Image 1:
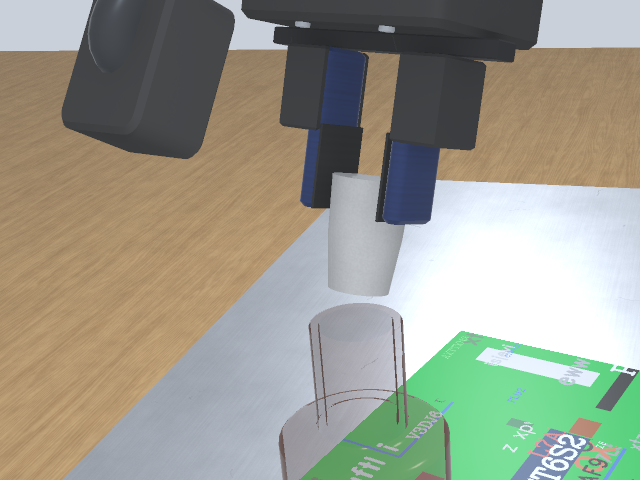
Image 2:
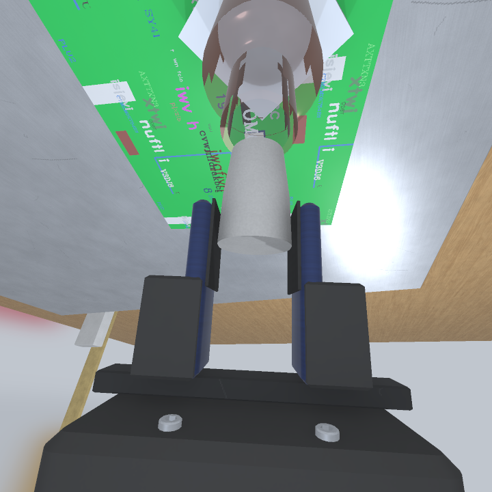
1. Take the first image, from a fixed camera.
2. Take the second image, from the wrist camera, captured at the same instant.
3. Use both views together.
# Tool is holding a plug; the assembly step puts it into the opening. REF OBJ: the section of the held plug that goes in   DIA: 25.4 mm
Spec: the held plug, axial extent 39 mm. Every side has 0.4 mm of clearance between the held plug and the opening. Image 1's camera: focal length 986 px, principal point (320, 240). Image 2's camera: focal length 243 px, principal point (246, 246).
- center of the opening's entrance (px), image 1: (355, 323)
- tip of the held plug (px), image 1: (358, 289)
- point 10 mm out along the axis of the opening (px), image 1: (353, 297)
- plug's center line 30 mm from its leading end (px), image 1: (369, 203)
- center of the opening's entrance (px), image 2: (258, 131)
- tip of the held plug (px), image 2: (257, 154)
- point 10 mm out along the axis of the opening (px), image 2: (257, 145)
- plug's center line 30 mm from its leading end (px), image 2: (255, 224)
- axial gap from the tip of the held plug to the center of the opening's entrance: 1.18 cm
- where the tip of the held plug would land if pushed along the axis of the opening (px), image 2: (258, 137)
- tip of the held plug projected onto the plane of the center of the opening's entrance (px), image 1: (360, 320)

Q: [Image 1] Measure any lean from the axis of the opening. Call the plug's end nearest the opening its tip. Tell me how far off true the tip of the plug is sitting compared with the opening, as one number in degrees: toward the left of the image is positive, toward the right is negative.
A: 11°

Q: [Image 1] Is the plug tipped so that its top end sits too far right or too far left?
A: right

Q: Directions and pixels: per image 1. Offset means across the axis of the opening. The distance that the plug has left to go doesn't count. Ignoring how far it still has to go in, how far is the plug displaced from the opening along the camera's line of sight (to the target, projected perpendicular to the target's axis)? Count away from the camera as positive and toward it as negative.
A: +2.1 mm

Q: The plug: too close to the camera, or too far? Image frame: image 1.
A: Too far

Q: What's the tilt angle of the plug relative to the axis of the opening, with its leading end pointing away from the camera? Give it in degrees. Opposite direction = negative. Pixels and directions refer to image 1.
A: -14

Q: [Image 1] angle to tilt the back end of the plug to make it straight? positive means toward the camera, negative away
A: +14°

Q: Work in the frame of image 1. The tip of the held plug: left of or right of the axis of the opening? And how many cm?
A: right, 0.17 cm

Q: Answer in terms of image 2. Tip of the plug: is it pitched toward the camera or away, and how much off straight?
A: Toward, 18°

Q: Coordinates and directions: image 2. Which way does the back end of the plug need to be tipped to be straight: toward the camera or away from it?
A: The back end needs to be tipped toward the camera.
